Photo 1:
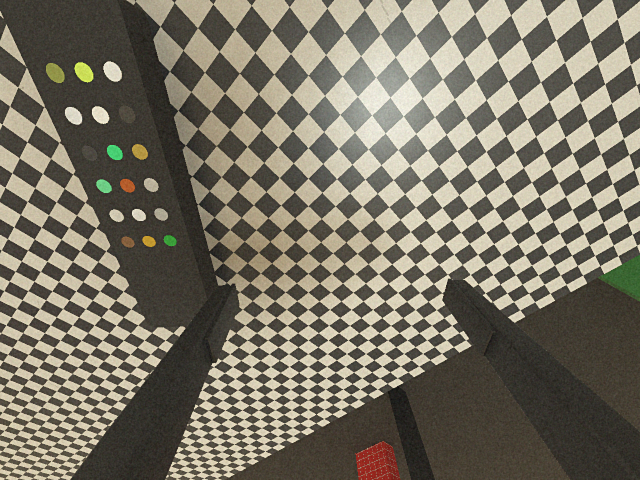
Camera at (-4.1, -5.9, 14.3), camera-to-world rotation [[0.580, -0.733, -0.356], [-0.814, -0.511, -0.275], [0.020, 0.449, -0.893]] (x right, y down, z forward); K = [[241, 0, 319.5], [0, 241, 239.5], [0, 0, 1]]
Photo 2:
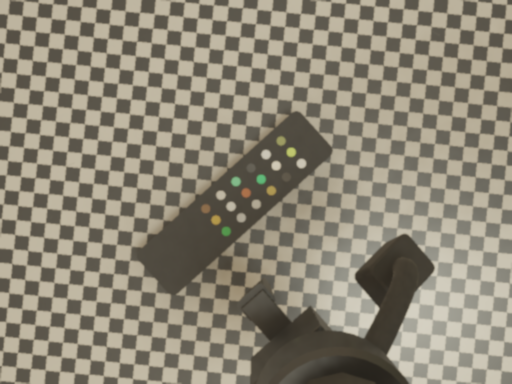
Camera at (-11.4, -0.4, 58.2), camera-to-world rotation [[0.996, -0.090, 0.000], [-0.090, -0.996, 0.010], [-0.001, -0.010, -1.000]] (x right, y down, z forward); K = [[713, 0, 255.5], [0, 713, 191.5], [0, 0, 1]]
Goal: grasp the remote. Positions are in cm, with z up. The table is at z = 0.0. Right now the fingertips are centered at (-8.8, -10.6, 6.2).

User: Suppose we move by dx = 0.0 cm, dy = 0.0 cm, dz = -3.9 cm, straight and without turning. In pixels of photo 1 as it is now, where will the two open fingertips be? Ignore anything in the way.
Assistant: (257, 249) and (411, 245)

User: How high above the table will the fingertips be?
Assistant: 2.2 cm

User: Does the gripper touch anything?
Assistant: No
